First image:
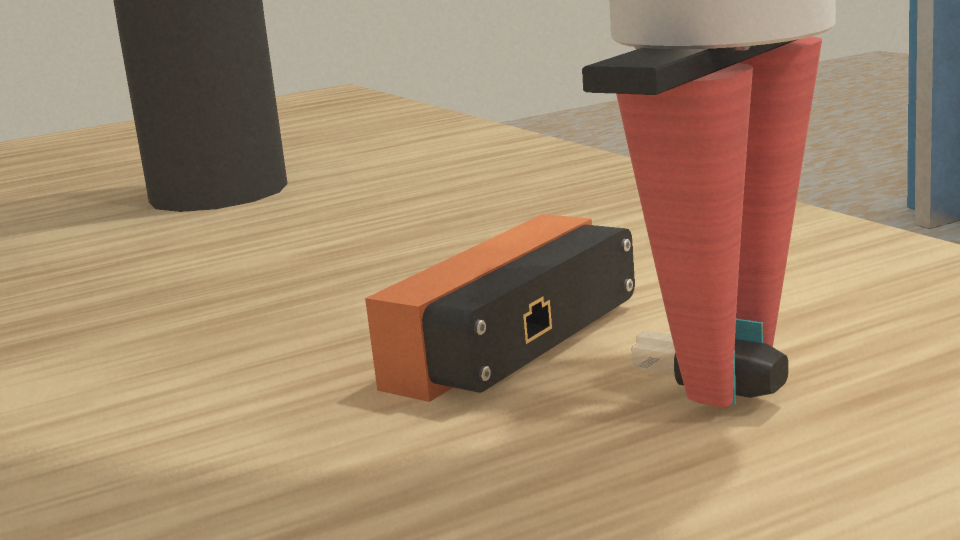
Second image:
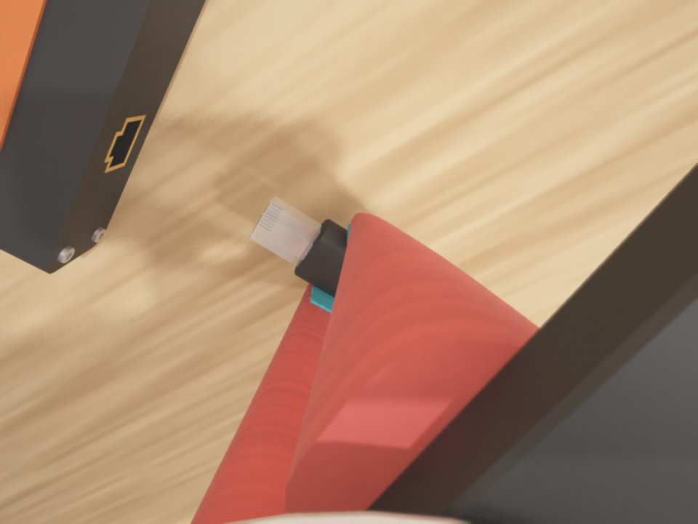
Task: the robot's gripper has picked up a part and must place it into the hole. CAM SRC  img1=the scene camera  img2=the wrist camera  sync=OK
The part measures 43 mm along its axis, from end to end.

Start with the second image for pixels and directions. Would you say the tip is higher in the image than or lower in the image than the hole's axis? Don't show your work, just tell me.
Higher
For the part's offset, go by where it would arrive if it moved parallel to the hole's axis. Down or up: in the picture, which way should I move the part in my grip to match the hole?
down
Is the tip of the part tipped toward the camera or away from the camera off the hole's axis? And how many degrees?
0°
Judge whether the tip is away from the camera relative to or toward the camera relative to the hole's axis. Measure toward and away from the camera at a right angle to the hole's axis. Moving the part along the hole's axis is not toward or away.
Away
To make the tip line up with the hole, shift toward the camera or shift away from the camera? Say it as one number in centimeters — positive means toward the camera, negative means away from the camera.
0.38
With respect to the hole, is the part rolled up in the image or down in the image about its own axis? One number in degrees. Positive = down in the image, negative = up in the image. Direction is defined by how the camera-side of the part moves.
0
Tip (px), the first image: (641, 350)
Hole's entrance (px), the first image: (537, 321)
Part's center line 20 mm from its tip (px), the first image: (703, 361)
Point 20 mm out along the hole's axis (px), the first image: (593, 330)
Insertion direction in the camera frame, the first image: [-0.80, -0.10, 0.59]
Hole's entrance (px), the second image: (125, 143)
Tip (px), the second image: (261, 216)
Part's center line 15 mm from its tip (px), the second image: (310, 245)
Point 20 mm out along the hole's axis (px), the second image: (201, 188)
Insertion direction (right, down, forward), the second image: [-0.84, -0.50, -0.20]
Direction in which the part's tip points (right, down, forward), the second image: [-0.84, -0.51, -0.21]
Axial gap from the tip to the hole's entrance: 3.58 cm
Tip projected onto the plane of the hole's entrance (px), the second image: (133, 141)
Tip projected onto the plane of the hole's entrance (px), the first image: (538, 334)
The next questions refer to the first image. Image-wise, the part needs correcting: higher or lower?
Higher
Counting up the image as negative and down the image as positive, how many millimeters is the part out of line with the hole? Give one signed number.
+3.7 mm
